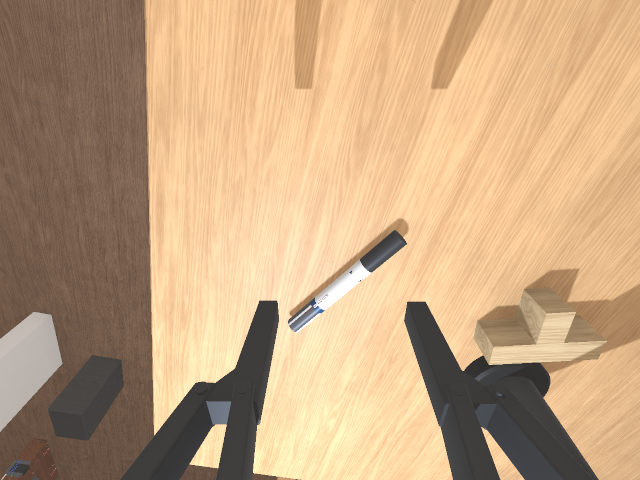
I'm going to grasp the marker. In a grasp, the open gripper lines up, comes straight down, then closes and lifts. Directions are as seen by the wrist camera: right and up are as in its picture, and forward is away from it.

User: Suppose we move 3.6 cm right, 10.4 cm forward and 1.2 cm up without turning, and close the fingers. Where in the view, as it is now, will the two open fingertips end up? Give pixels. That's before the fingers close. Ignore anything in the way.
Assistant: [336, 268] and [413, 269]

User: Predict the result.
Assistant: The fingers miss it, and close on air.

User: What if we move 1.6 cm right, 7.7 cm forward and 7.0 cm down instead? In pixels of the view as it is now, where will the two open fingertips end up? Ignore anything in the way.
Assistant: [312, 378] and [398, 379]

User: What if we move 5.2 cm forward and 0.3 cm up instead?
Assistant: [288, 289] and [384, 290]
